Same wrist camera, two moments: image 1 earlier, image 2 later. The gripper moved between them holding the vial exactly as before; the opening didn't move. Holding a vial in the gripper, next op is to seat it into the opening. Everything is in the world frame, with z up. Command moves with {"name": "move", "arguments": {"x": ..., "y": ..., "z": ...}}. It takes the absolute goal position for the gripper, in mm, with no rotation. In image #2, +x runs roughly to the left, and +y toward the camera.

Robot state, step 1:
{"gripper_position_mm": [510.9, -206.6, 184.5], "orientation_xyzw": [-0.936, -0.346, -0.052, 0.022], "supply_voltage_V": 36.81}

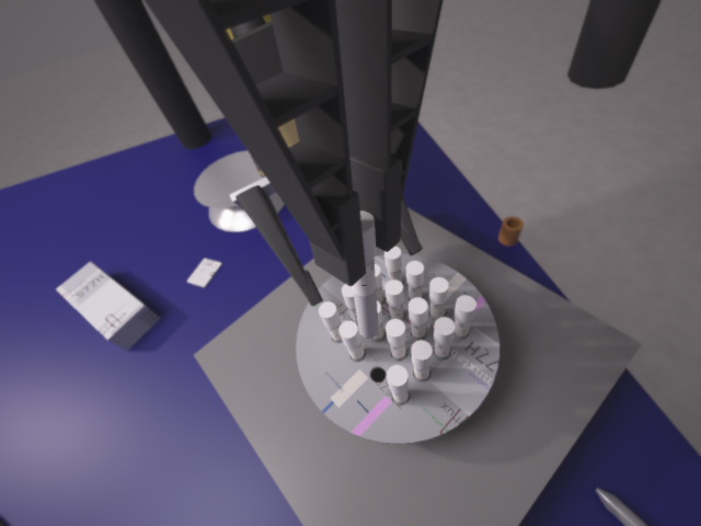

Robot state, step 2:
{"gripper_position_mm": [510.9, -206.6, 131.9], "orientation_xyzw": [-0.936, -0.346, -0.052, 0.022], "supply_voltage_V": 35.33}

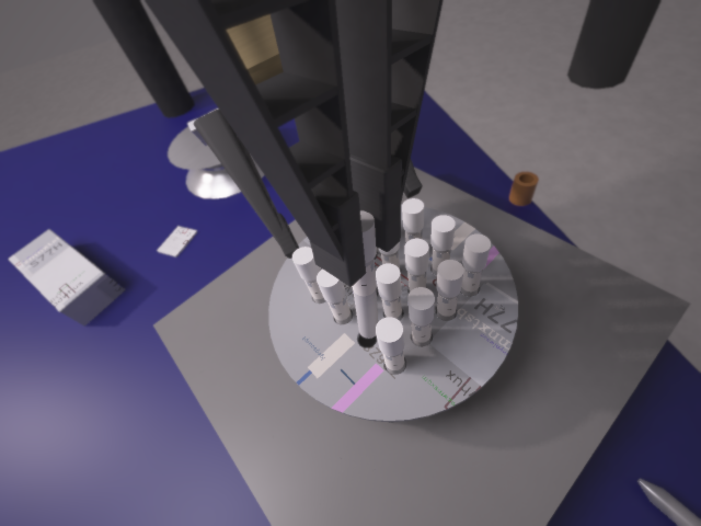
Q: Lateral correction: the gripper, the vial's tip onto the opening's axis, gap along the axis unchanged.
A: {"name": "move", "arguments": {"x": 513.0, "y": -211.3, "z": 131.9}}

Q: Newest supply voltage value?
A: 35.33 V

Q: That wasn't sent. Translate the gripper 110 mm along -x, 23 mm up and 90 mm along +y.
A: {"name": "move", "arguments": {"x": 400.9, "y": -116.6, "z": 154.9}}
